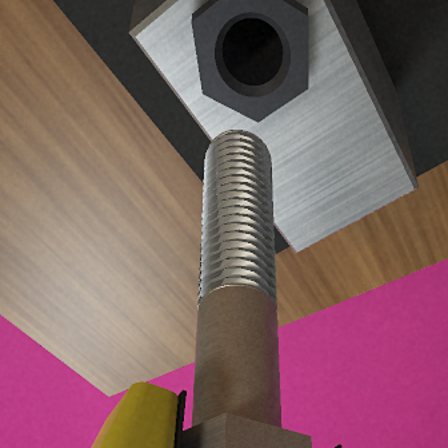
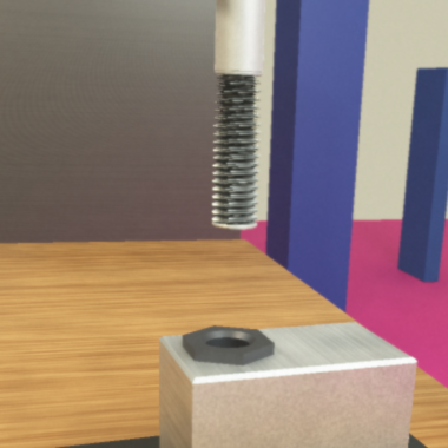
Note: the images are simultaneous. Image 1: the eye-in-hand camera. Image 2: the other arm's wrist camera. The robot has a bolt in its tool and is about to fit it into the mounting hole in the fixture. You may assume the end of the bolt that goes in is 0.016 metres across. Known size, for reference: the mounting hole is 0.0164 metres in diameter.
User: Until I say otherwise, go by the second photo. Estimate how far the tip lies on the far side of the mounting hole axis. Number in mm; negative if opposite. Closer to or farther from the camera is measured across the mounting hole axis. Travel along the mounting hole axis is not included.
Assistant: -4

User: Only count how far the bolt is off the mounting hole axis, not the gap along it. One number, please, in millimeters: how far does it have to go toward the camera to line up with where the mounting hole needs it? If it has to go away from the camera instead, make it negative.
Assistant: -4 mm

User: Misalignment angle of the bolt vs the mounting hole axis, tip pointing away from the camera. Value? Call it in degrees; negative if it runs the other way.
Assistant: 0
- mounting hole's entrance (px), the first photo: (252, 57)
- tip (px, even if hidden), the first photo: (238, 161)
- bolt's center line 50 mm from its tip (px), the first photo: (237, 316)
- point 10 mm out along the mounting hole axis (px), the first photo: (253, 77)
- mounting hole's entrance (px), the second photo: (227, 339)
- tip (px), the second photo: (234, 225)
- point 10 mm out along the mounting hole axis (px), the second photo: (228, 312)
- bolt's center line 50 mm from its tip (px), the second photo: (238, 71)
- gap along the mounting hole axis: 43 mm
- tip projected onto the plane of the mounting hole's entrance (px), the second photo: (231, 342)
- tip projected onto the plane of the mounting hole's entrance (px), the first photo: (239, 66)
